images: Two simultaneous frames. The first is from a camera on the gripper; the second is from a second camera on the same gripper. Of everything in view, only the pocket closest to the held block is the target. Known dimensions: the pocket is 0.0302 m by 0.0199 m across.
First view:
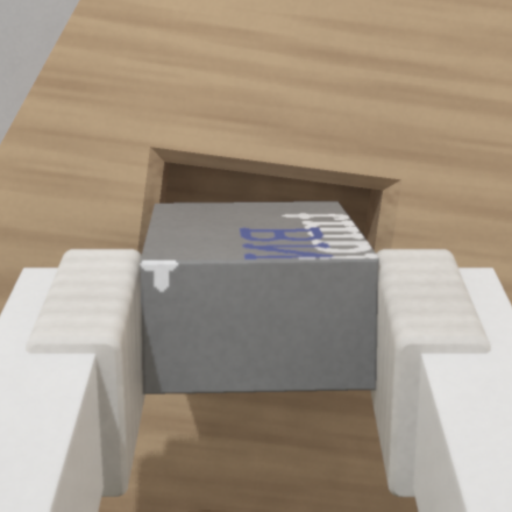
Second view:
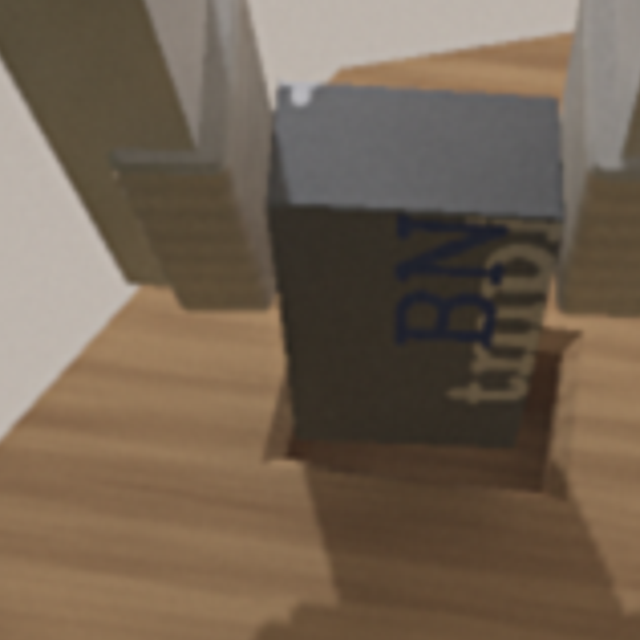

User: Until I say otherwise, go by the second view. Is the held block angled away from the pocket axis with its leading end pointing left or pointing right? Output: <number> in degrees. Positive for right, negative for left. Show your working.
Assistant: Leading end at (407, 392)
30 mm back along its center line: (416, 185)
If it were straight, that would be at (401, 180)
The difference has a component of 14.5 px right
At about 11.43 px/mm, that's 14.5 / 11.43 = 1.3 mm
Its rear end leans asin(1.3 / 30) = 2° that way, so its leading end points left
So: -2

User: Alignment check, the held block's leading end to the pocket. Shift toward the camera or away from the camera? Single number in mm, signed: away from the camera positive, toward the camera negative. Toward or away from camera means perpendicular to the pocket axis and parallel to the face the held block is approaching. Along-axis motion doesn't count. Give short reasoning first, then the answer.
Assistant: Leading end at (407, 392), pocket at (428, 394)
Gap along the axis ≈ 0.8 mm
Pushed straight in, it lands at (407, 397)
Its miss has a component of 2.4 px toward the camera
Scale that way ≈ 7.17 px/mm
Offset = 2.4 / 7.17 = 0.3 mm
So: 0.3

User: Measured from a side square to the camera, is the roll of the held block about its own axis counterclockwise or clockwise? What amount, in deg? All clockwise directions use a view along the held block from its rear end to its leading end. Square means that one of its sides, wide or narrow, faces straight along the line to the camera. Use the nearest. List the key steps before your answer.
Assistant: Across its leading end, its midline runs from (299, 388) to (513, 397)
Square to the camera, that would run from (299, 386) to (513, 399)
So it's rolled about 1° counterclockwise
So: 1° counterclockwise

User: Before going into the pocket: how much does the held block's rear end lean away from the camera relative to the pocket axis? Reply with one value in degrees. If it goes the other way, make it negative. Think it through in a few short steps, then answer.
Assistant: If it were straight, the held block would be seen about 37° from end-on
It's seen about 36° from end-on
Its rear end leans 37 - 36 = 1° toward the camera, so its leading end points away from the camera
So: -1

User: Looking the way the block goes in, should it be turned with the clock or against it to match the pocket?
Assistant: With it

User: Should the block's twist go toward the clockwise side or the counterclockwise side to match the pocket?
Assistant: clockwise
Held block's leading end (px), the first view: (246, 253)
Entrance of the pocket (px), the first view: (264, 249)
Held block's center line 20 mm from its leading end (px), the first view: (253, 292)
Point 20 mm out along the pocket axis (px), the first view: (267, 284)
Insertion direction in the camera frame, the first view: [-0.01, -0.13, 0.99]
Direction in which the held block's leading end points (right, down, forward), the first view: [-0.05, -0.15, 0.99]
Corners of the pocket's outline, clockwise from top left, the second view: (315, 311), (565, 342), (549, 485), (282, 450)
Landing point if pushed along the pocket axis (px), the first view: (246, 252)

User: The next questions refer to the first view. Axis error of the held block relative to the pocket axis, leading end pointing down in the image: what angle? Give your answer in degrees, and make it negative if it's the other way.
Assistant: -1

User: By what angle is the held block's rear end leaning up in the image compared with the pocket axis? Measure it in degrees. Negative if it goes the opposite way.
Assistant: -1

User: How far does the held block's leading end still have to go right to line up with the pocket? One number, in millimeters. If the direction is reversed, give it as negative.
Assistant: 2.4

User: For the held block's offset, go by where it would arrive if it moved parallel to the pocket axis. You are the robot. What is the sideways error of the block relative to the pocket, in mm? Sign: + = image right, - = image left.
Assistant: -2.4 mm

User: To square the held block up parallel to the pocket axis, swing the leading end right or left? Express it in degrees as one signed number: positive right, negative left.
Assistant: 2

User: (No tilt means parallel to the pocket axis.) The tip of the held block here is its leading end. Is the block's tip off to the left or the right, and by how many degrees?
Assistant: The left, 2°
